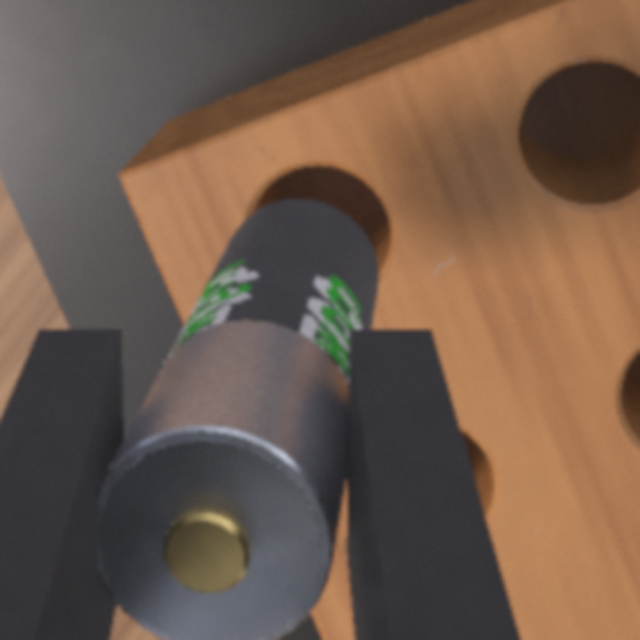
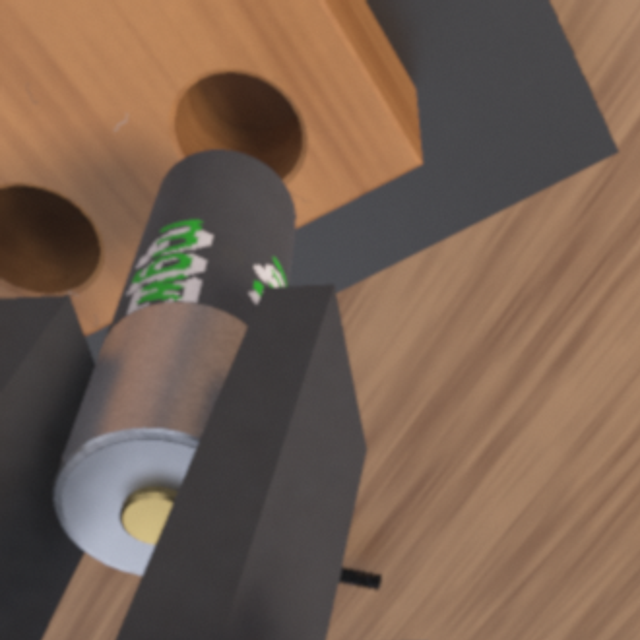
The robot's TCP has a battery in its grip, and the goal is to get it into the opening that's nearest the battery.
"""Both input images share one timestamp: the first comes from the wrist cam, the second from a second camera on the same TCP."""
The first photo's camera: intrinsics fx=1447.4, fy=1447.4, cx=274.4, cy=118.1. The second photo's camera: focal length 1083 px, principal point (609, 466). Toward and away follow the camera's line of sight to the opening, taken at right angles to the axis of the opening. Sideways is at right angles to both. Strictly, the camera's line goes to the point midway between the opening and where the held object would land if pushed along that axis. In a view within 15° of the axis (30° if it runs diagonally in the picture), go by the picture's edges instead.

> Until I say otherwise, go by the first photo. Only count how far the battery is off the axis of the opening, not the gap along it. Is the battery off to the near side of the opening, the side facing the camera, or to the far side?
near
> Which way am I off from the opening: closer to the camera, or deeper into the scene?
Closer to the camera.
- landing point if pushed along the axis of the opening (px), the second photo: (242, 148)
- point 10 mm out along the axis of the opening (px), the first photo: (309, 265)
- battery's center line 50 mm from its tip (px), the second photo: (158, 510)
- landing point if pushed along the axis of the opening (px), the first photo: (318, 220)
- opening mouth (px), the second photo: (239, 135)
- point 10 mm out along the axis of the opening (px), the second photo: (230, 169)
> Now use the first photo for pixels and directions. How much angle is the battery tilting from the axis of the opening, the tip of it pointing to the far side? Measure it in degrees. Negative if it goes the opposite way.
0.0
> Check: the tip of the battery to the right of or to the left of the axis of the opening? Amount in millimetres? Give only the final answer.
left, 1 mm
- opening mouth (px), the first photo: (319, 235)
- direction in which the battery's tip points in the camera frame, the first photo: [0.12, -0.21, 0.97]
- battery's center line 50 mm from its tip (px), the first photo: (209, 544)
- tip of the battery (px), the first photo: (300, 273)
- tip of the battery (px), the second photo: (228, 211)
